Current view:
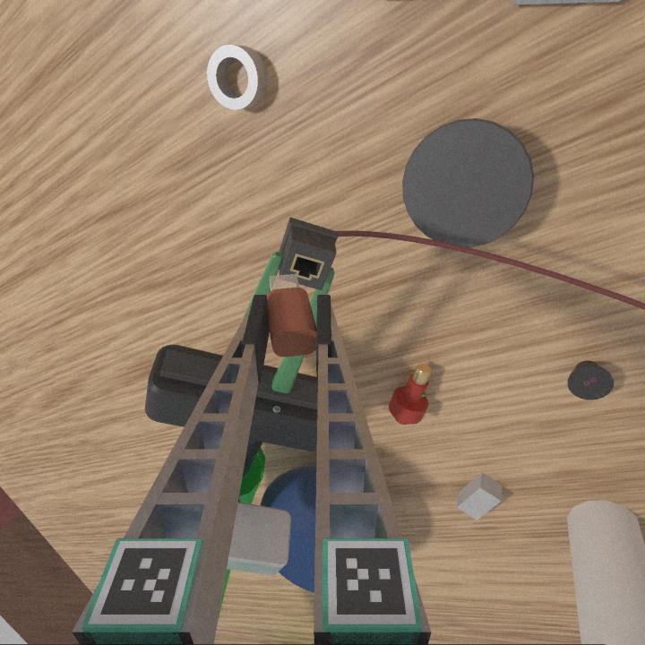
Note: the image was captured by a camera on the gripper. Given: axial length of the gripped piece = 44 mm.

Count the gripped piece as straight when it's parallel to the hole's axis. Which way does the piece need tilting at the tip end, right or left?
Right
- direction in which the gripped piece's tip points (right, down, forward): [-0.17, -0.59, 0.79]
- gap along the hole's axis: 19.2 mm
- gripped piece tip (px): (283, 281)

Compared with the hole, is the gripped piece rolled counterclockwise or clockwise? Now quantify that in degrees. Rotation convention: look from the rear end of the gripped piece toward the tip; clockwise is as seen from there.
19.2° counterclockwise
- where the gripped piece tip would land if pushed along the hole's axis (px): (284, 261)
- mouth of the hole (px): (307, 266)

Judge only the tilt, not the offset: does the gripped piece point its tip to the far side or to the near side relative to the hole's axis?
near side

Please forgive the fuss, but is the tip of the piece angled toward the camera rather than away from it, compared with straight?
Yes

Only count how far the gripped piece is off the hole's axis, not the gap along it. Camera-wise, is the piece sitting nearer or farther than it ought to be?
nearer
